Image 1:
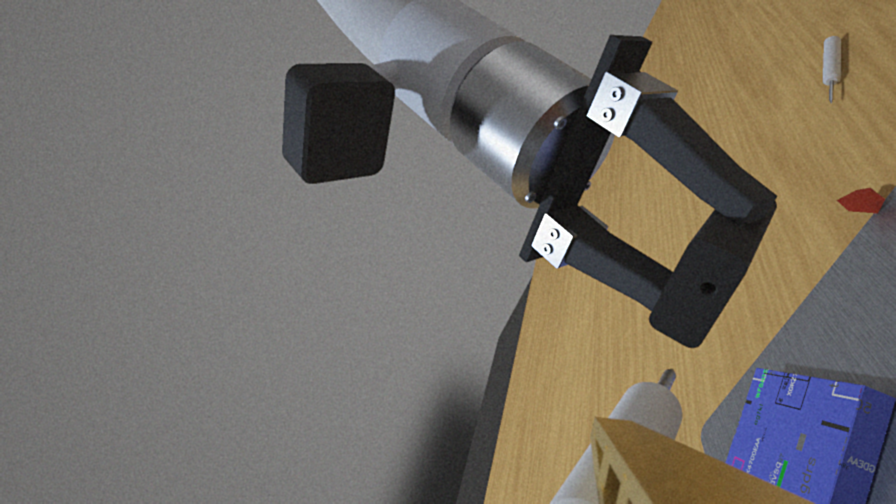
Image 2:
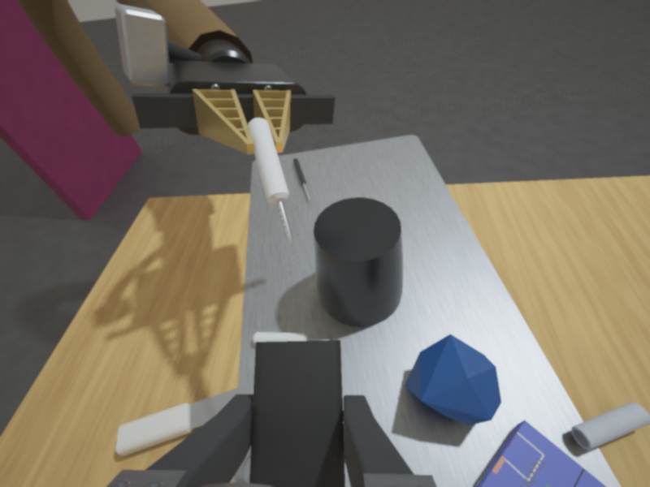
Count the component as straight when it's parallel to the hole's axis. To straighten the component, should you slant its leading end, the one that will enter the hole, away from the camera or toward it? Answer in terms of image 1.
toward
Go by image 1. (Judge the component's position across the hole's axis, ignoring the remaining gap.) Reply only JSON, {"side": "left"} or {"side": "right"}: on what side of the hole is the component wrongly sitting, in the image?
{"side": "right"}
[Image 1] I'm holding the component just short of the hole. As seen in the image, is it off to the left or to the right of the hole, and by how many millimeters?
To the right, 1.8 mm
